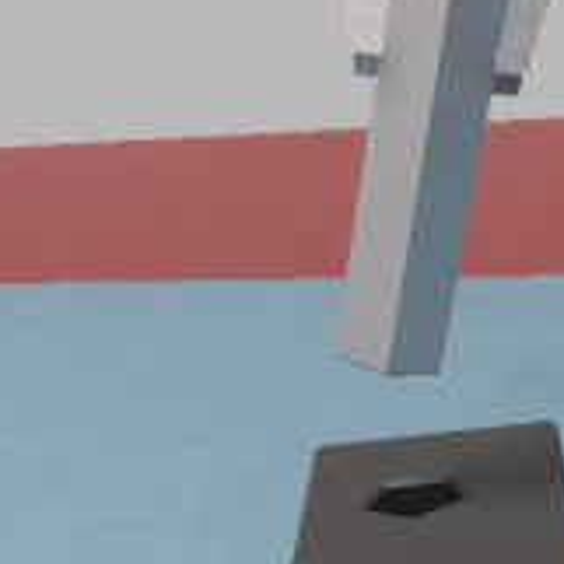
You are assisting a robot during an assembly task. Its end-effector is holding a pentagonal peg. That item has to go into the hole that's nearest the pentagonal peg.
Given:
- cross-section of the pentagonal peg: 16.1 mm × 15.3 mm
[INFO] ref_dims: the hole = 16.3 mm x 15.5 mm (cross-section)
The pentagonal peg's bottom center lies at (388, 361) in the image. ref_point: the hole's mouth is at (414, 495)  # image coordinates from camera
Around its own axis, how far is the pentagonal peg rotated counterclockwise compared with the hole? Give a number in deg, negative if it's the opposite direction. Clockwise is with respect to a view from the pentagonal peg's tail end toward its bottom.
0
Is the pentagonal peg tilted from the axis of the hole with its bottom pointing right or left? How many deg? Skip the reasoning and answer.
Left, 17°
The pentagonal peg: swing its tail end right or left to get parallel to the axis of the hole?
Left
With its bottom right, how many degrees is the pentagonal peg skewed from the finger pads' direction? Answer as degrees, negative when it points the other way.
-3
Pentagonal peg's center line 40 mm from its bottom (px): (433, 88)
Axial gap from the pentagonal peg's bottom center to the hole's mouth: 22.1 mm
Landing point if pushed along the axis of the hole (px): (406, 496)
